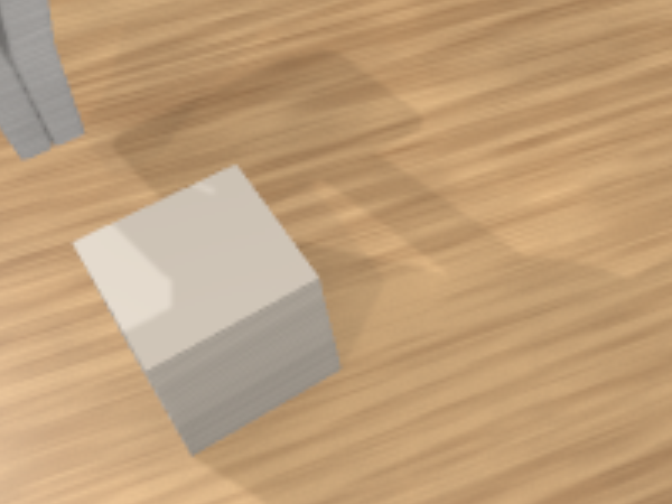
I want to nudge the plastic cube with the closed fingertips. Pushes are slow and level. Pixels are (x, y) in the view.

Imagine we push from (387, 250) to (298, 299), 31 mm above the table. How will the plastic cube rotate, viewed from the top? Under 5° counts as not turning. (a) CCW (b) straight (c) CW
c
